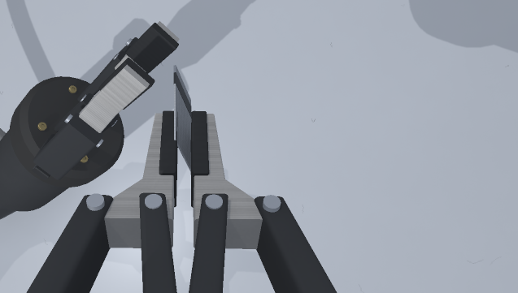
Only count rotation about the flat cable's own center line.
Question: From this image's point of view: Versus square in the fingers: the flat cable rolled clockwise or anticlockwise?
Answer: anticlockwise

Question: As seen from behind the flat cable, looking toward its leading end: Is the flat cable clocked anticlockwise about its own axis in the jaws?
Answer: yes

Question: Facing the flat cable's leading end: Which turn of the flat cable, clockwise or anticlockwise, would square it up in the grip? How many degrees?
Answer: 19° anticlockwise
